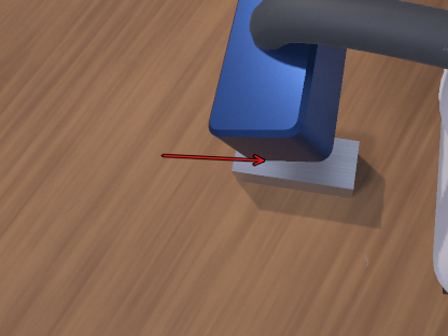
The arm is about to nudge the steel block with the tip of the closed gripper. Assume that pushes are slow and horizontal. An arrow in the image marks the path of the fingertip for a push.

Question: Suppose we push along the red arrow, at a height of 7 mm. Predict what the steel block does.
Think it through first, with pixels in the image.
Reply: The push goes from (162, 155) to (263, 160).
In the image, it goes mostly right.
The center of mass is at (296, 161).
The push's line passes through the center of mass.
Pushing right, through the center of mass, slides it with almost no turn.
Answer: It slides along with almost no turn.
